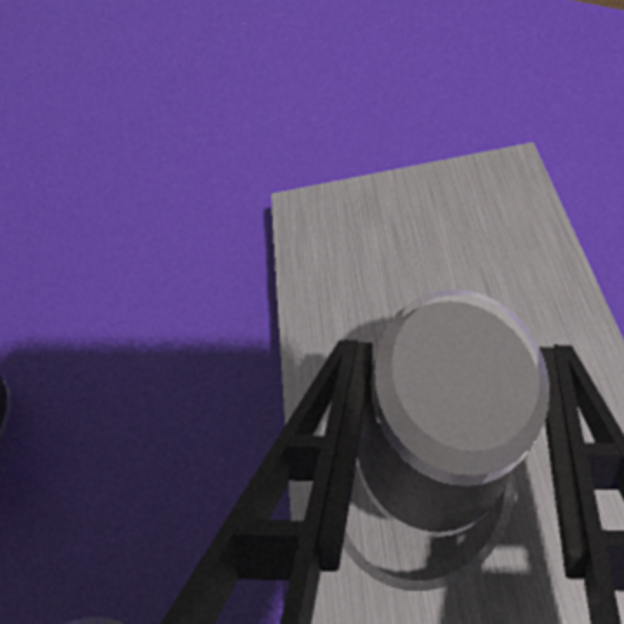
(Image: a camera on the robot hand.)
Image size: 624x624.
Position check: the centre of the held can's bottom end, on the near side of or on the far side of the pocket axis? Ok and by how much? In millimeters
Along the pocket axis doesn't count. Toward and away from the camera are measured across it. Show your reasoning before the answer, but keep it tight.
Leading end at [430, 447], pocket at [421, 470]
Gap along the axis ≈ 9.4 mm
Pushed straight in, it lands at [431, 470]
Its miss has a component of 1.0 px to the near side
Scale that way ≈ 6.84 px/mm
Offset = 1.0 / 6.84 = 0.1 mm
Final answer: near side, 0.1 mm

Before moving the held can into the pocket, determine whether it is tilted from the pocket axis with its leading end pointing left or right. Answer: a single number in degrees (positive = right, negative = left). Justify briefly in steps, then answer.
Leading end at [430, 447]
20 mm back along its center line: [455, 390]
If it were straight, that would be at [428, 387]
The difference has a component of 27.2 px right
At about 7.06 px/mm, that's 27.2 / 7.06 = 3.9 mm
Its top leans asin(3.9 / 20) = 11° that way, so its leading end points left
Final answer: -11

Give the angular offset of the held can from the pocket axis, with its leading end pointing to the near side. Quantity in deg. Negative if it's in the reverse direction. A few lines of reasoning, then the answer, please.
Leading end at [430, 447]
20 mm back along its center line: [455, 390]
If it were straight, that would be at [428, 387]
The difference has a component of 3.6 px to the near side
At about 7.39 px/mm, that's 3.6 / 7.39 = 0.5 mm
Its top leans asin(0.5 / 20) = 1° that way, so its leading end points to the far side
Final answer: -1
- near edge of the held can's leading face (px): [433, 524]
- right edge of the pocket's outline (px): [505, 463]
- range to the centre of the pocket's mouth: 14.2 cm
